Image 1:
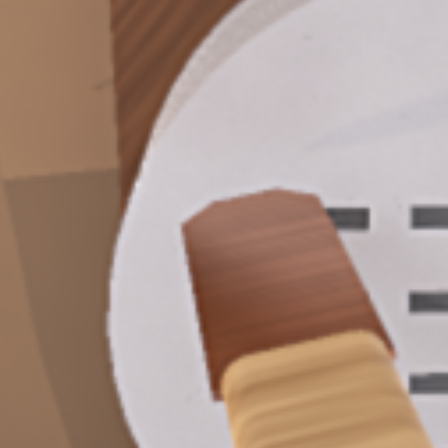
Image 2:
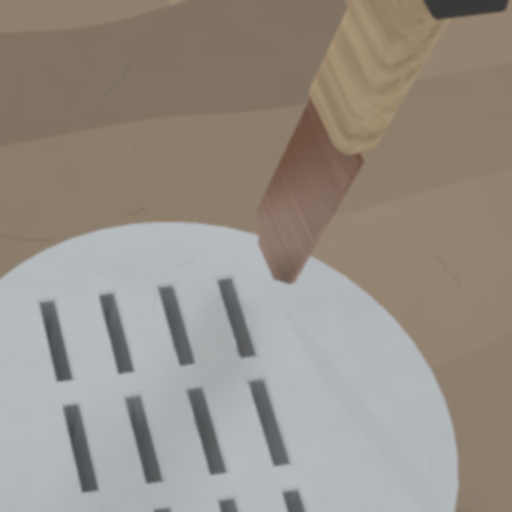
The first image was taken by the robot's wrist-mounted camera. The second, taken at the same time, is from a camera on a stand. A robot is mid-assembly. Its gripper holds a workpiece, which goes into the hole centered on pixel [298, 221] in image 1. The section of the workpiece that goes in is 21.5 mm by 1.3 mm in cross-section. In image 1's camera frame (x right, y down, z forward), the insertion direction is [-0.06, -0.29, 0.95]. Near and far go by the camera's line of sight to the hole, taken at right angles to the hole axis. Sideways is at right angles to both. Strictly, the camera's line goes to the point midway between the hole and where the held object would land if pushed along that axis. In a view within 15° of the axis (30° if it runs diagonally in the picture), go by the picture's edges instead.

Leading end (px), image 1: x=244, y=196
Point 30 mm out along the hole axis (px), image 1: x=298, y=296
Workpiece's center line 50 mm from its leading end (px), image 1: x=289, y=328
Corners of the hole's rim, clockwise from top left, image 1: x=225, y=211, x=370, y=208, x=370, y=231, x=226, y=234
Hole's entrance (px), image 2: x=236, y=315
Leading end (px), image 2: x=267, y=261
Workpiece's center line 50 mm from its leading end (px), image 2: x=323, y=153
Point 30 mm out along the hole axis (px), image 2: x=259, y=244
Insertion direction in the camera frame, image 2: [0.00, 0.51, 0.86]
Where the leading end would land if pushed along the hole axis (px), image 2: x=259, y=285
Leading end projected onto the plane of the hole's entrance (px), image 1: x=247, y=175
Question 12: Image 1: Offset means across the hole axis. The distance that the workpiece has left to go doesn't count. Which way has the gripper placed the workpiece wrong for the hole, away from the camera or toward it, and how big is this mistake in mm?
Toward the camera, 8 mm.
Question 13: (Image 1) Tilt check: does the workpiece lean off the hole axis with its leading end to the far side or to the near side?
Far side
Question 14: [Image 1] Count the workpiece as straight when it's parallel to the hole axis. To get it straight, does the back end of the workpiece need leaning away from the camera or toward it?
Away from the camera
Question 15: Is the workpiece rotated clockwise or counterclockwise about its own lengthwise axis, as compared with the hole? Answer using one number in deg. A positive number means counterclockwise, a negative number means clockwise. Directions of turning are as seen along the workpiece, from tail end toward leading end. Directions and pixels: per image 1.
9
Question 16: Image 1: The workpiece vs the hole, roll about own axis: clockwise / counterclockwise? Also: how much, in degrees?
Counterclockwise, 9°
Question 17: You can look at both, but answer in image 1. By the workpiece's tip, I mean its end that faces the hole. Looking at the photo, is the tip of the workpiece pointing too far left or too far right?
It's pointing too far left.
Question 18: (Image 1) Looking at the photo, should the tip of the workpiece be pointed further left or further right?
It should be pointed further right.
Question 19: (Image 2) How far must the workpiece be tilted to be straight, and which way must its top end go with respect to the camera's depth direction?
7 degrees, top end away from the camera
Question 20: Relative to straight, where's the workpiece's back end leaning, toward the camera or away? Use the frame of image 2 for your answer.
It's leaning toward the camera.
